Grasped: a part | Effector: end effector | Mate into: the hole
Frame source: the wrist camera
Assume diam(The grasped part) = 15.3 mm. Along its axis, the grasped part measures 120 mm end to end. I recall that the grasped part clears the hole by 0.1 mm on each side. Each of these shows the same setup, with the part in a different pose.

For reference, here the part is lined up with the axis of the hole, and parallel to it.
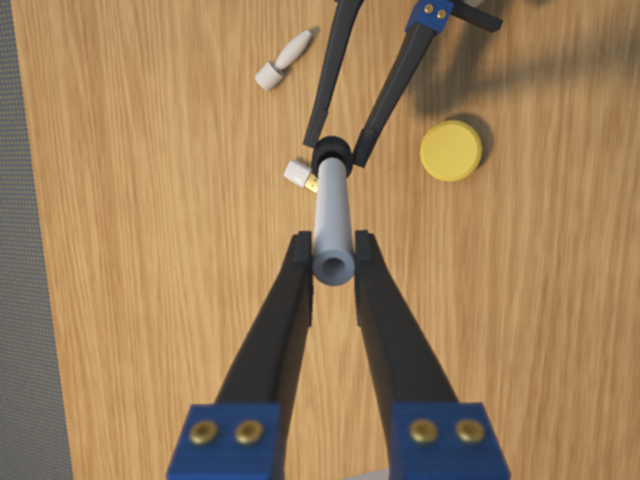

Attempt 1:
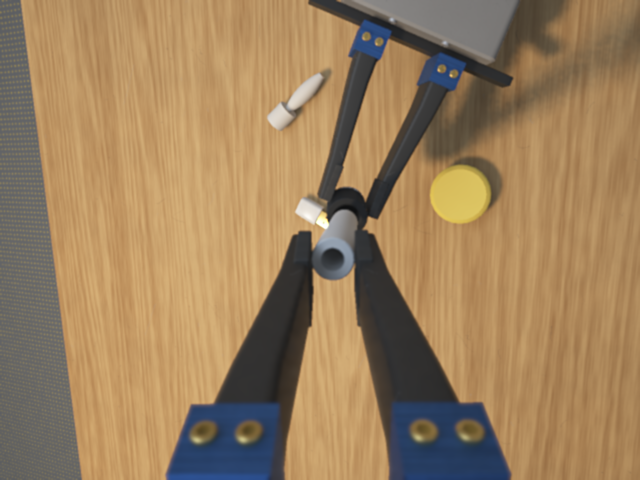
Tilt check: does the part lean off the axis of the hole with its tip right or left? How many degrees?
Right, 2°
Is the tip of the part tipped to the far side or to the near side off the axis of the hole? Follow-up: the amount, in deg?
Far side, 16°
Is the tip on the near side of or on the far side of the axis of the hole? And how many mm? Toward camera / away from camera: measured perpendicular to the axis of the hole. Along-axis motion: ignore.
Near side, 2 mm
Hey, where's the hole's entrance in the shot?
(347, 217)

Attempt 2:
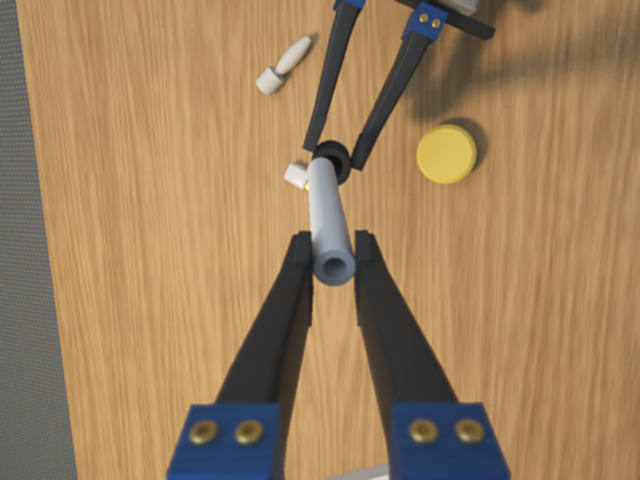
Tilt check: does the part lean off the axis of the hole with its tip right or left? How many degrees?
Left, 3°
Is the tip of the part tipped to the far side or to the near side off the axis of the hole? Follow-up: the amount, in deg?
0°
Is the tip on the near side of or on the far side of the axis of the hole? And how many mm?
Near side, 5 mm
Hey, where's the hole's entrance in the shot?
(330, 168)

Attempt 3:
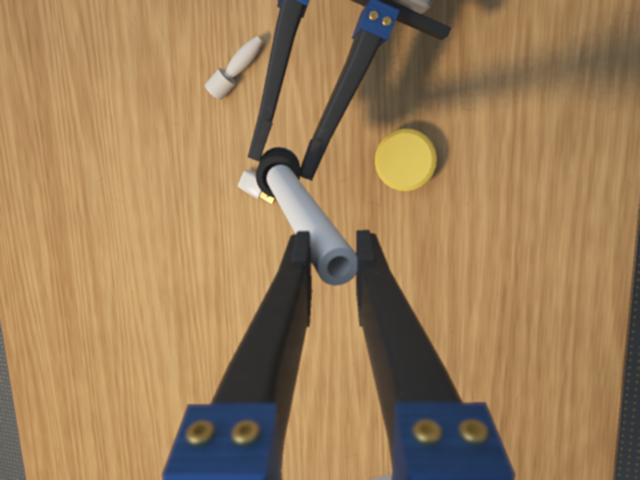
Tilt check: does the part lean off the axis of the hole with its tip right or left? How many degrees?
Left, 12°
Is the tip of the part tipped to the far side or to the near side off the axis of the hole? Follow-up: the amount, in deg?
Far side, 4°
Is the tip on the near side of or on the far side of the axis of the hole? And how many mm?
Near side, 1 mm
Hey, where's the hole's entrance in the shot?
(277, 177)

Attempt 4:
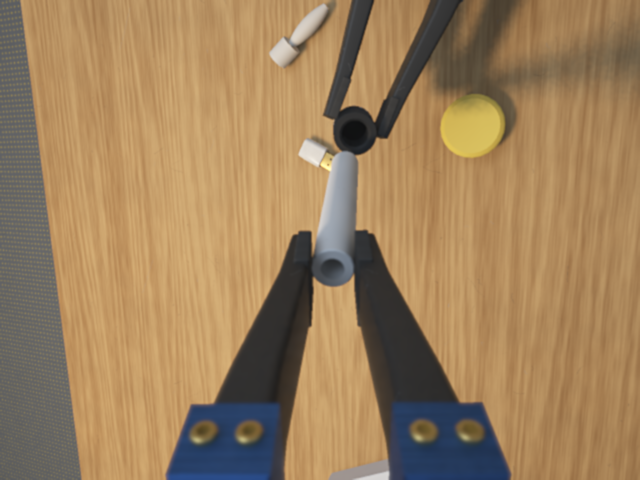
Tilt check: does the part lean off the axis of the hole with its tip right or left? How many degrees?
Right, 4°
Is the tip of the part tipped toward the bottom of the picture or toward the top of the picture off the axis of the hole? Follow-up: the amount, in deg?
Up, 2°
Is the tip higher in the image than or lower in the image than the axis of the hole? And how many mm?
Lower, 15 mm
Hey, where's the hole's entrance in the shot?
(355, 134)

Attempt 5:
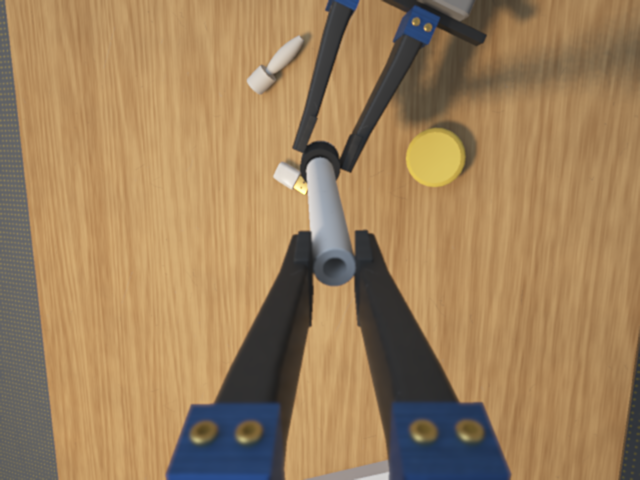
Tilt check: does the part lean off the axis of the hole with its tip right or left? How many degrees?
Left, 3°
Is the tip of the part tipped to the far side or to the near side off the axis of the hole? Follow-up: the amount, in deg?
0°
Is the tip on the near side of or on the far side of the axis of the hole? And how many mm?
Near side, 5 mm
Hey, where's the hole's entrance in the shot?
(320, 169)

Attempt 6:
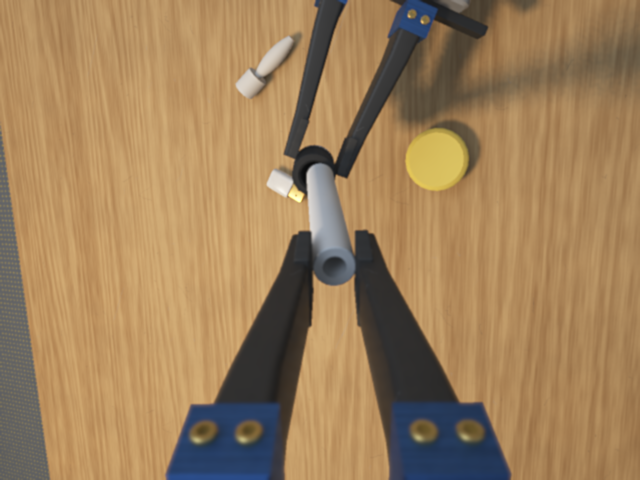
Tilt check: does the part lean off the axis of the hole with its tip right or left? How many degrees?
Left, 2°
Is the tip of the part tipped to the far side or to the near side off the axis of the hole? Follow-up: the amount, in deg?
Far side, 1°
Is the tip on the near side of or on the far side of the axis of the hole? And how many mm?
Far side, 1 mm
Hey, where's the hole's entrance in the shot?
(313, 175)

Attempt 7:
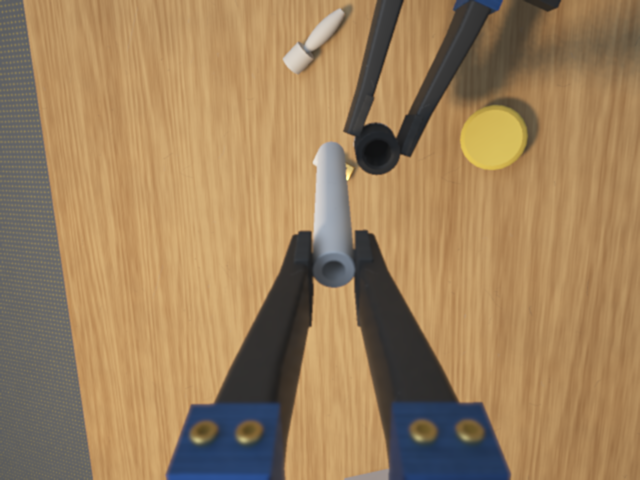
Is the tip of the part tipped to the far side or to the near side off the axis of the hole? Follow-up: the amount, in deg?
Near side, 3°
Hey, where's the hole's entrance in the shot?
(378, 153)
